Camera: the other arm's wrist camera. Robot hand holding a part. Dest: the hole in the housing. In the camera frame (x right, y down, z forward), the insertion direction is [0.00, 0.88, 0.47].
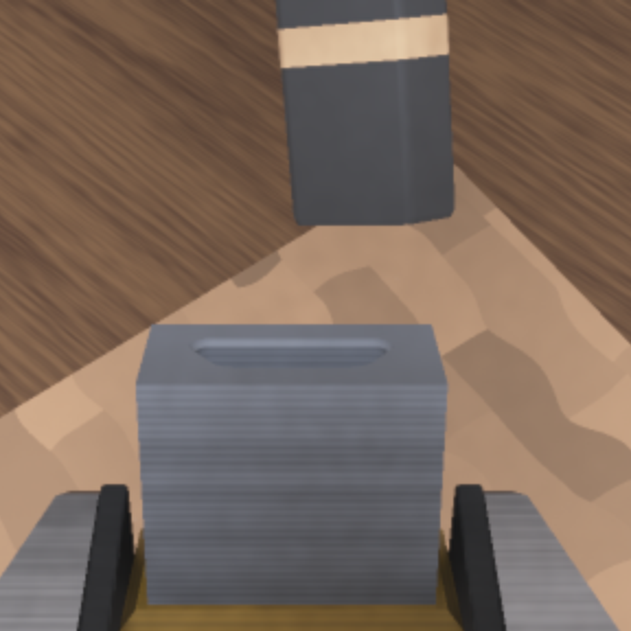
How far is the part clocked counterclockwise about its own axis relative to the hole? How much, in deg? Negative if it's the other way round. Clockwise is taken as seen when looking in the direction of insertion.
-29
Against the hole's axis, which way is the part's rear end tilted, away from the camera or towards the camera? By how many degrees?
away, 7°
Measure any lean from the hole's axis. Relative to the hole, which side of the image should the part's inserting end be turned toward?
Left
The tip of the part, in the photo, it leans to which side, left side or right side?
right
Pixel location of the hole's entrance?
(291, 352)
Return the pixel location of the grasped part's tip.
(362, 221)
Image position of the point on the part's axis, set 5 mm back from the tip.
(356, 120)
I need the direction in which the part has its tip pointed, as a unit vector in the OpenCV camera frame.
[0.09, 0.93, 0.36]
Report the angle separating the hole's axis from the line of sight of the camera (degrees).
70°
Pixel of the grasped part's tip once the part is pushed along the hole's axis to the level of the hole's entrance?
(359, 351)
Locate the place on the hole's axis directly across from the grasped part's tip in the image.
(291, 222)
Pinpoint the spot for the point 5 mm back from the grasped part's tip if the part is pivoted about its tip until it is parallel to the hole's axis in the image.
(365, 121)
